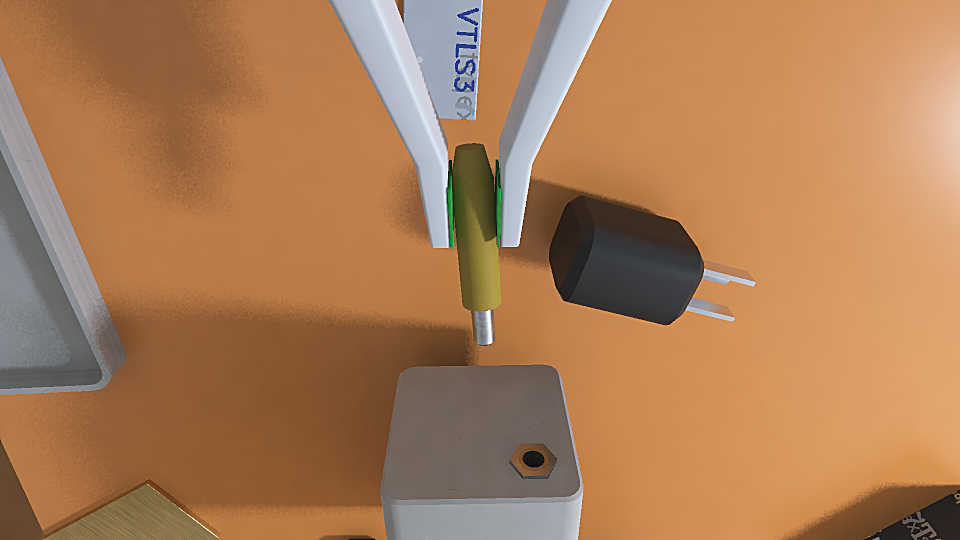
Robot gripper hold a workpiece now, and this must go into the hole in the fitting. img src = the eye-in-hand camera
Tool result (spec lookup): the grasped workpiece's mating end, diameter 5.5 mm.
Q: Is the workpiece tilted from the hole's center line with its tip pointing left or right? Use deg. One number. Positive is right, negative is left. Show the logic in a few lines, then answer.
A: Tip at (484, 341)
30 mm back along its center line: (476, 227)
If it were straight, that would be at (484, 231)
The difference has a component of 8.7 px left
At about 4.5 px/mm, that's 8.7 / 4.5 = 1.9 mm
Its rear end leans asin(1.9 / 30) = 4° that way, so its tip points right
Answer: +4
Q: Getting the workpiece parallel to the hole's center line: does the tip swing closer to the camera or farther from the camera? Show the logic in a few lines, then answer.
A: If it were straight, the workpiece would be seen about 53° from end-on
It's seen about 58° from end-on
Its rear end leans 58 - 53 = 5° farther from the camera, so its tip points closer to the camera
Answer: Farther
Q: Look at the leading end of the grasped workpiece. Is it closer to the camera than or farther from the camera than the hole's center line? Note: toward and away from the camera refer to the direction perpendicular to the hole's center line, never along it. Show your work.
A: Tip at (484, 341), hole at (533, 459)
Gap along the axis ≈ 34.2 mm
Pushed straight in, it lands at (485, 443)
Its miss has a component of 14.2 px farther from the camera
Scale that way ≈ 2.82 px/mm
Offset = 14.2 / 2.82 = 5.0 mm
Answer: Farther
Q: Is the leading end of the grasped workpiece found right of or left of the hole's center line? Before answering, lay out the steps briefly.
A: Tip at (484, 341), hole at (533, 459)
Gap along the axis ≈ 34.2 mm
Pushed straight in, it lands at (485, 443)
Its miss has a component of 48.2 px left
Scale that way ≈ 3.73 px/mm
Offset = 48.2 / 3.73 = 12.9 mm
Answer: Left
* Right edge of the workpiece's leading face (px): (492, 341)
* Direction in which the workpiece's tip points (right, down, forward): [0.07, 0.90, 0.42]
